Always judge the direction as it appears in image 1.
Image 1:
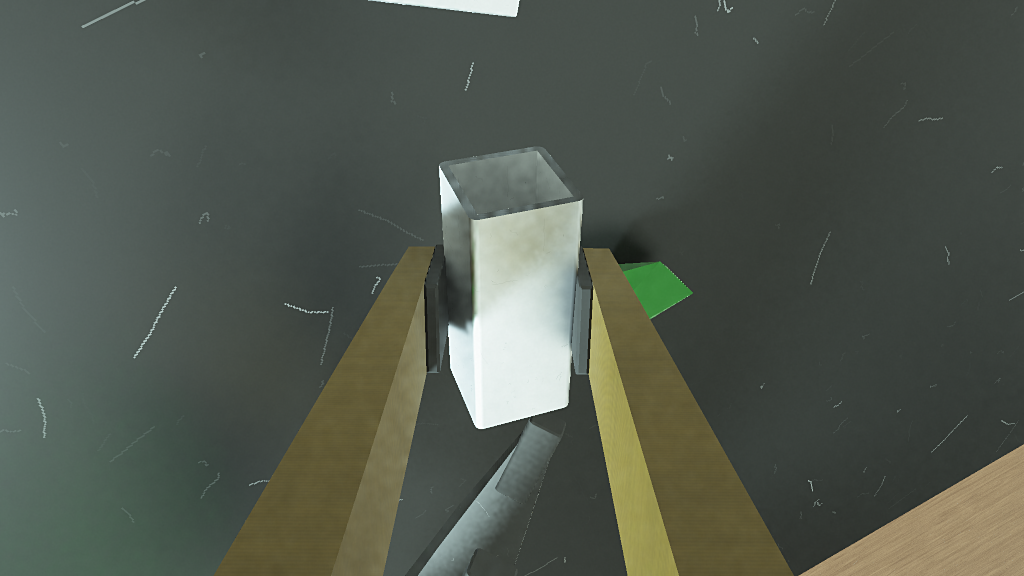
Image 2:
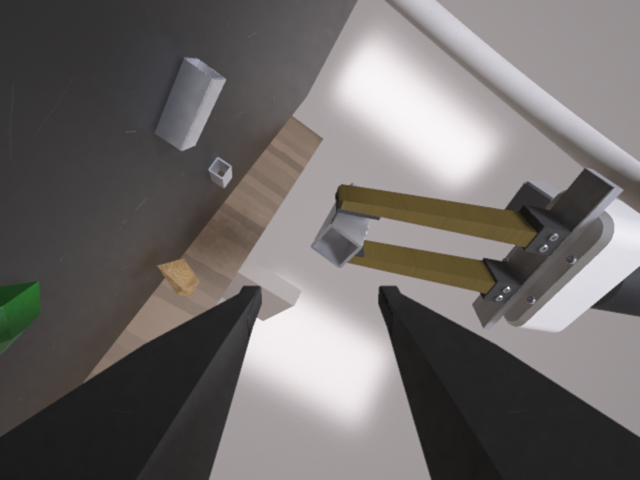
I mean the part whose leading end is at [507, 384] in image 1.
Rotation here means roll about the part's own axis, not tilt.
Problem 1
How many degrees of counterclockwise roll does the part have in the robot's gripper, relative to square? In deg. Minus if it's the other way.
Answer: 20

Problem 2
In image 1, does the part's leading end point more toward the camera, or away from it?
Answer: Away

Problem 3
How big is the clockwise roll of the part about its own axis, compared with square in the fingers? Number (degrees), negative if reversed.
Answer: -20
